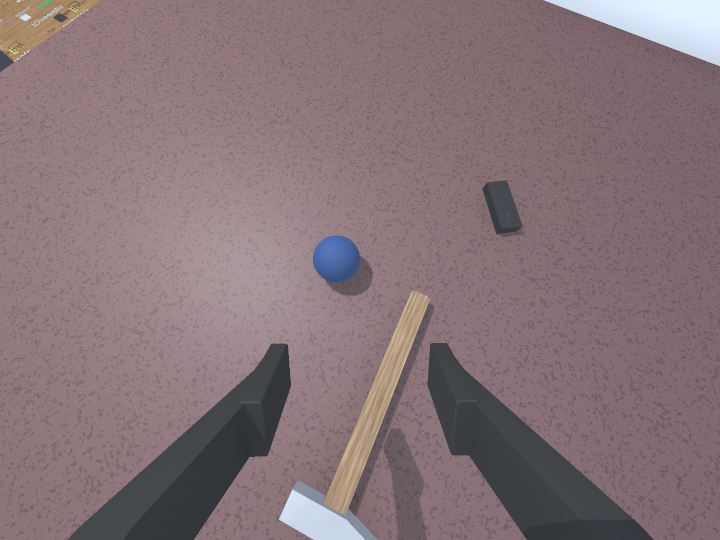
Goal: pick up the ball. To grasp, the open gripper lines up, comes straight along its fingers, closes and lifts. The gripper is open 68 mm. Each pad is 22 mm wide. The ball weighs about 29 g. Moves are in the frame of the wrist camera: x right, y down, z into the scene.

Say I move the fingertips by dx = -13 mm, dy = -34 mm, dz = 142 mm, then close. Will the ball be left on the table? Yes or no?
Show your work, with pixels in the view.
Open fingertips: (310, 283) and (380, 282)
Their height above the table: 15 mm
Way in: clear.
The fingers overlap it by 13 mm from their tips.
They only catch its edge, so the first finger pushes it aside.
Answer: Yes
